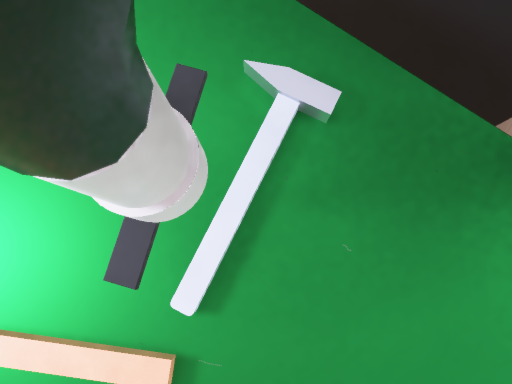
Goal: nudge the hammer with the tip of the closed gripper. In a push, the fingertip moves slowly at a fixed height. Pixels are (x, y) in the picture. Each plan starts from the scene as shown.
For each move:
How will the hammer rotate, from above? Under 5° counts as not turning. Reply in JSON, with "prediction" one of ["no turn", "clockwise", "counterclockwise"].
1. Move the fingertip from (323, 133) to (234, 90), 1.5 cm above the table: {"prediction": "clockwise"}
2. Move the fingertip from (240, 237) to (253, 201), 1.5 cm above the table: {"prediction": "no turn"}
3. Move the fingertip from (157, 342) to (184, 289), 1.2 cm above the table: {"prediction": "no turn"}
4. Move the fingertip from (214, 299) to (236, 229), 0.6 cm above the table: {"prediction": "no turn"}
